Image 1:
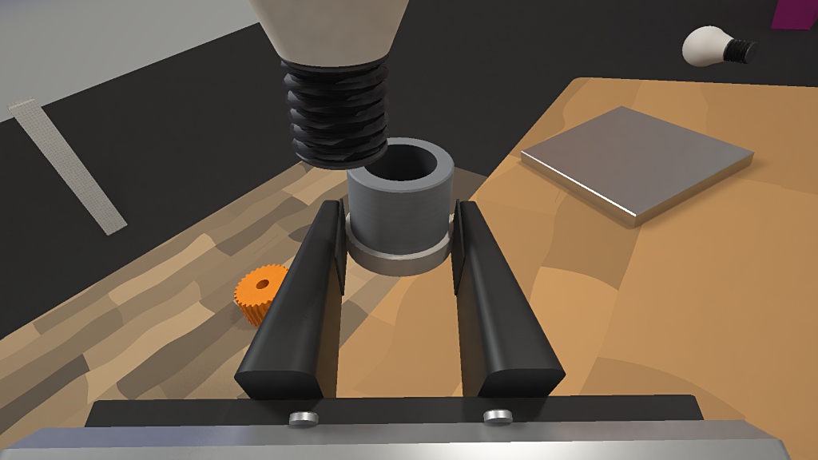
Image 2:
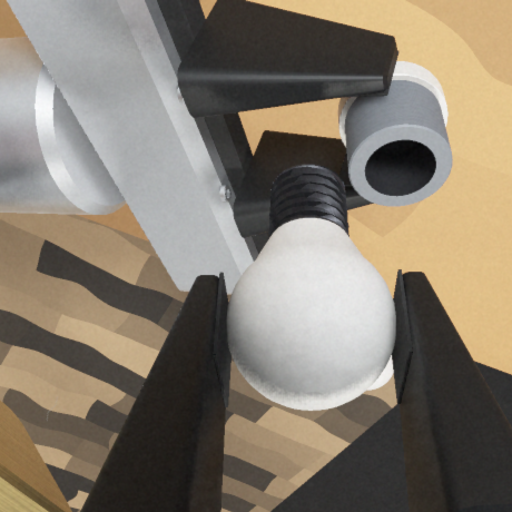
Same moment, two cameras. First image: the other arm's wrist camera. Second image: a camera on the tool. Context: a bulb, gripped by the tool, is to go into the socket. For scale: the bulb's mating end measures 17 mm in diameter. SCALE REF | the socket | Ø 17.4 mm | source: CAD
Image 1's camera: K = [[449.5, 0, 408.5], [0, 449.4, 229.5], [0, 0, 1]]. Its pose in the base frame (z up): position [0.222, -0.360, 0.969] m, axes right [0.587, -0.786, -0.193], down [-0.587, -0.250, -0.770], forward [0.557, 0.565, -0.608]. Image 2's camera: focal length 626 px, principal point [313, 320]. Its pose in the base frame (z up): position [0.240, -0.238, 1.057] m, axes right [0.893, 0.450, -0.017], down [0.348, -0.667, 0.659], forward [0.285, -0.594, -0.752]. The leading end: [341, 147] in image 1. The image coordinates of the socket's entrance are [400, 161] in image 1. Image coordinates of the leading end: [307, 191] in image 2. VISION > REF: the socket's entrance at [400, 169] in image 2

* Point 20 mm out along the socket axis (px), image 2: [409, 227]
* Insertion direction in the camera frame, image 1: [-0.02, 0.79, 0.62]
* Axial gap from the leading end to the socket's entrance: 14.6 mm
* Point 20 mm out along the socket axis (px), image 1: [401, 76]

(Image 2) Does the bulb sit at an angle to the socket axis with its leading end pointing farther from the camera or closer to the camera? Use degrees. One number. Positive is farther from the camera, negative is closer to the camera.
0.0
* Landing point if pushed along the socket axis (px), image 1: [346, 214]
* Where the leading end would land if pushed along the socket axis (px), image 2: [306, 149]

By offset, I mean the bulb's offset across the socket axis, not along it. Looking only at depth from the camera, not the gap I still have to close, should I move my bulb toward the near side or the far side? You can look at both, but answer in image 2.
Toward the far side.

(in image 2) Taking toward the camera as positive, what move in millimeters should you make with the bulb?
-9.2 mm
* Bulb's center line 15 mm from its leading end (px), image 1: [335, 61]
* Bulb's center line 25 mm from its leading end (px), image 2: [310, 277]

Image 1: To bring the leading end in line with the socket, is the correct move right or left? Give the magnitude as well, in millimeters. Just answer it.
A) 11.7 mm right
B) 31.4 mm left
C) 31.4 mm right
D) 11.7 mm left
A

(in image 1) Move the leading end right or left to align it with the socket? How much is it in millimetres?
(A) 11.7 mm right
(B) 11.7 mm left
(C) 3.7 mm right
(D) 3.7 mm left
A
